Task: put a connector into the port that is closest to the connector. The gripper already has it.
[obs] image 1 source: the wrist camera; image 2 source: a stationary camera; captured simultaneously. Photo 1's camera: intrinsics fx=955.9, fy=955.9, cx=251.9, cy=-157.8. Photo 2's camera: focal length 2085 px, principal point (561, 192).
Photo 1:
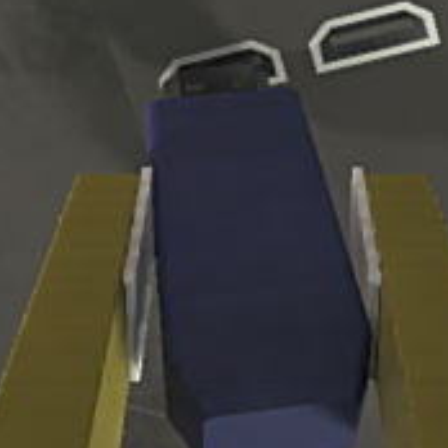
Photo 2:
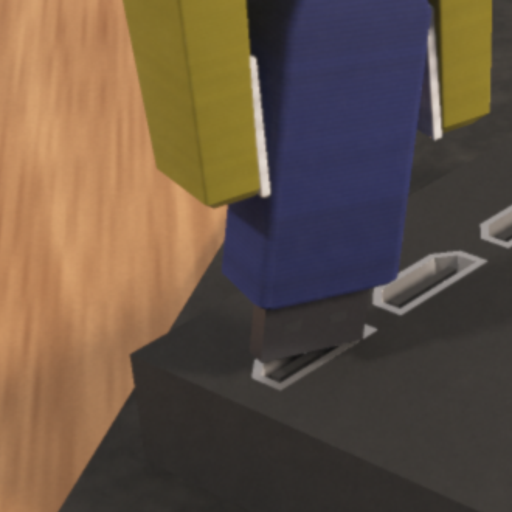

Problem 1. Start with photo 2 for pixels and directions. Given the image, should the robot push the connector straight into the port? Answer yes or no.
No. Swing the connector's back end 10° to the left, pivoting on its tip. Roll it 16° anticlockwise, as seen from its back end. Move the connector 1 mm to the right and 1 mm away from the viewer. Then push it straight in.

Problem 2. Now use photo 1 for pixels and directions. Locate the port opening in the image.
(220, 72)

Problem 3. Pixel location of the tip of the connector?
(214, 79)

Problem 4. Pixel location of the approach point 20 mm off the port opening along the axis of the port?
(215, 166)

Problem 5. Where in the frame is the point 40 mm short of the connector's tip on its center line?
(262, 339)

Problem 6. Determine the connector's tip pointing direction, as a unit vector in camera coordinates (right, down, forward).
[-0.15, -0.40, 0.91]

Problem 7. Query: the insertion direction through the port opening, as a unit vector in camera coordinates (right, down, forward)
[0.00, -0.31, 0.95]

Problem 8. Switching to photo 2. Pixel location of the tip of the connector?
(303, 343)

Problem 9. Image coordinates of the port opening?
(308, 350)

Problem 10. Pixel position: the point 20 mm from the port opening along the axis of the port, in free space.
(293, 202)

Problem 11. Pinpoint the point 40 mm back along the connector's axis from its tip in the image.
(336, 35)

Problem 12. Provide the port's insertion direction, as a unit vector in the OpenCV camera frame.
[0.03, 0.89, 0.46]

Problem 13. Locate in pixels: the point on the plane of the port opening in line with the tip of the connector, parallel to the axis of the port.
(303, 353)

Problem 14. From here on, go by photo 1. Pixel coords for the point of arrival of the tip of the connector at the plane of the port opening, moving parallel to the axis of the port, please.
(215, 74)

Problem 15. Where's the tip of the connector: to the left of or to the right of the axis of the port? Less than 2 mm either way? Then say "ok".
ok

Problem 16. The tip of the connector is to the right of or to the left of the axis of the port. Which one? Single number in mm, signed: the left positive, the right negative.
1
